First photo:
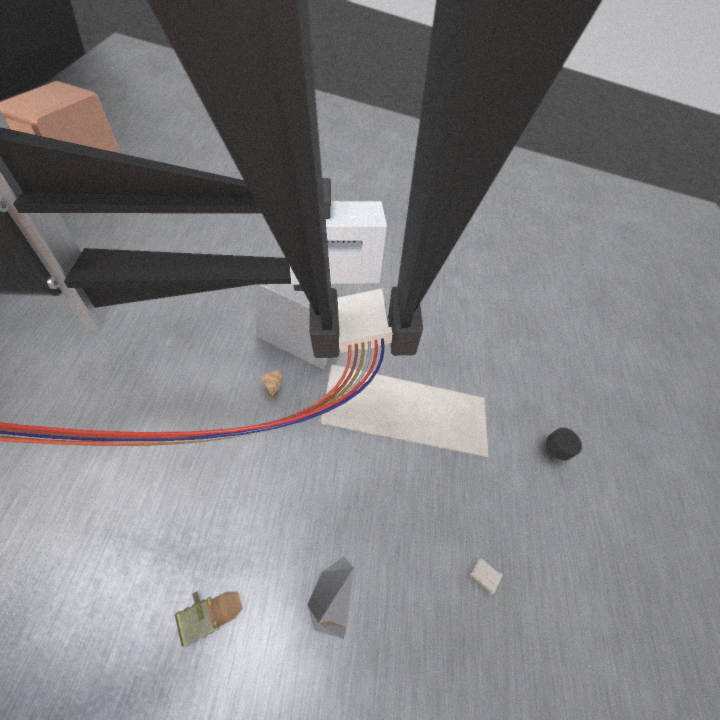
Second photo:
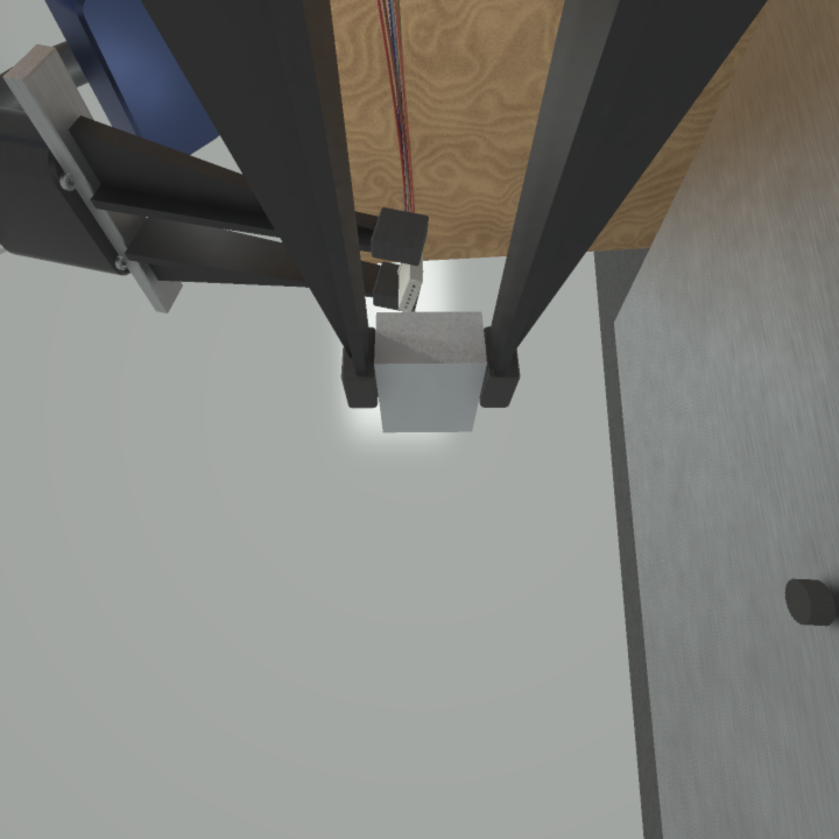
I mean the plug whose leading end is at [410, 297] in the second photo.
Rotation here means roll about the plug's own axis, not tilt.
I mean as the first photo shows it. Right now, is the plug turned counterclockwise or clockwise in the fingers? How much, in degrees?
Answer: 12° counterclockwise
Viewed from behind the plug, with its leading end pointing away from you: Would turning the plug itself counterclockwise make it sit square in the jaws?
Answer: No
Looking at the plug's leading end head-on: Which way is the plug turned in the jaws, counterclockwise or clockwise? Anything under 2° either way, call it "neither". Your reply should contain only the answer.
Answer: Clockwise
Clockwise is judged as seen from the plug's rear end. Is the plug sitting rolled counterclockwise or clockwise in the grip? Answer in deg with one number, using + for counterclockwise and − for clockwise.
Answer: +12
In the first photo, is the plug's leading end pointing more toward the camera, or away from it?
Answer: Away
